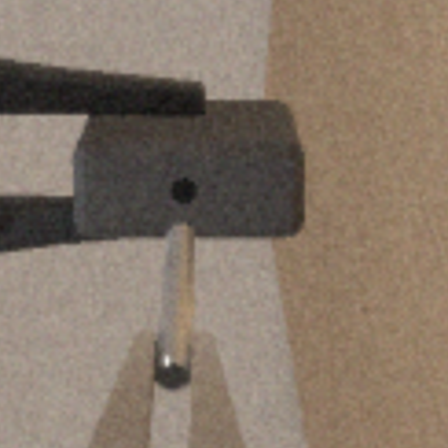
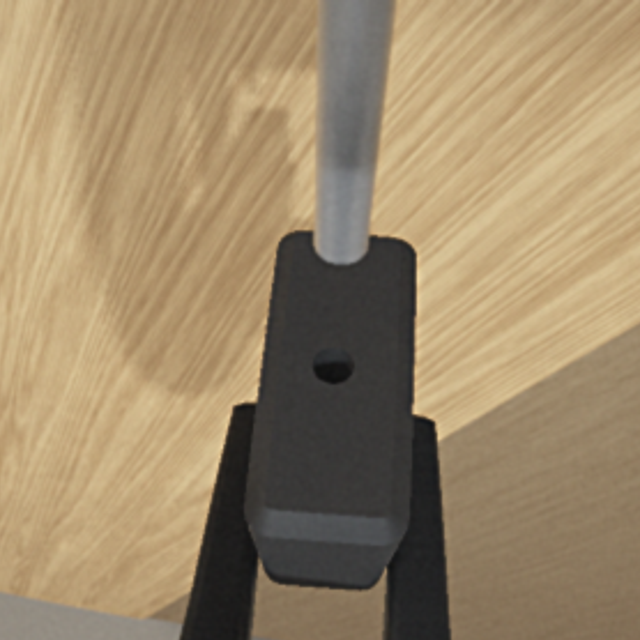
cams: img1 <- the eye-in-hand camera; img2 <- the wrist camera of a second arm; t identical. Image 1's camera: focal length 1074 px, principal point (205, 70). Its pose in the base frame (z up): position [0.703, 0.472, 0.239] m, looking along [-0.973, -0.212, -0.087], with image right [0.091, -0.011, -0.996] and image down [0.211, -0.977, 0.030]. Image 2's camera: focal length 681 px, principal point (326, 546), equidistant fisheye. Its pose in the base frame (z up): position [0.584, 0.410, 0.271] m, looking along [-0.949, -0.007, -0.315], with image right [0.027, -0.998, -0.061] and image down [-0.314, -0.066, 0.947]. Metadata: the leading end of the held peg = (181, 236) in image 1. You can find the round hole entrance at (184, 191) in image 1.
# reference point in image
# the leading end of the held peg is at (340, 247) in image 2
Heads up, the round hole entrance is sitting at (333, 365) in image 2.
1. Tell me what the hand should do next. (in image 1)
It's lined up and straight, so guide it straight in.
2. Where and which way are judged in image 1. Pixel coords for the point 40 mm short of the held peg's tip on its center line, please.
(174, 353)
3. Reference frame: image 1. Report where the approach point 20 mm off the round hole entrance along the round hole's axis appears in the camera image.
(181, 231)
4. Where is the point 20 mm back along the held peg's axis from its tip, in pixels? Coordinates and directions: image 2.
(352, 65)
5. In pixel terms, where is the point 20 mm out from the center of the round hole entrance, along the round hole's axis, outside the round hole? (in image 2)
(339, 262)
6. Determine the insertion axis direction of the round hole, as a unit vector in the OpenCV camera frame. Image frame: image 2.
[-0.02, 0.23, 0.97]
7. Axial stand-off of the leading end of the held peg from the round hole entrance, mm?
22.2 mm
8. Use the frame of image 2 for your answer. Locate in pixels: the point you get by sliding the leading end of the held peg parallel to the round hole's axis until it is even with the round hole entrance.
(333, 365)
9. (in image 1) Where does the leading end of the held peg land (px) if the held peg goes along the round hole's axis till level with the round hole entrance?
(184, 191)
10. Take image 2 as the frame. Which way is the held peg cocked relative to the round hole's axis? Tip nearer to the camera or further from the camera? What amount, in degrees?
0°
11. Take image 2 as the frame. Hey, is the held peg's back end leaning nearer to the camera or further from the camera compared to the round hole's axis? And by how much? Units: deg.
0°
